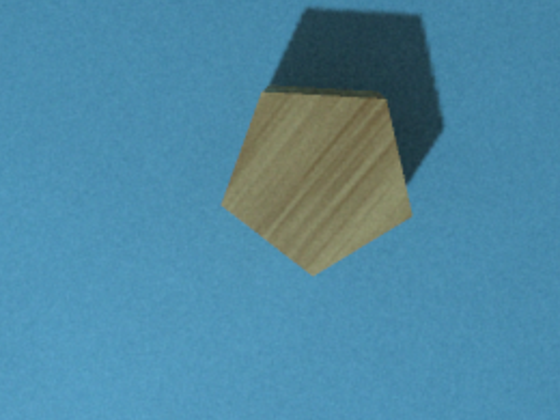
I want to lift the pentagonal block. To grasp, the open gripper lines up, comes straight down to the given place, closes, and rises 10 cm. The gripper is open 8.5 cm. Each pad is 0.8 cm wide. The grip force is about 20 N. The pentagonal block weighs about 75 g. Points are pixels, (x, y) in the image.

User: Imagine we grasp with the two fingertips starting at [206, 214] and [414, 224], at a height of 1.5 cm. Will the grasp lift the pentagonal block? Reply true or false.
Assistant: false
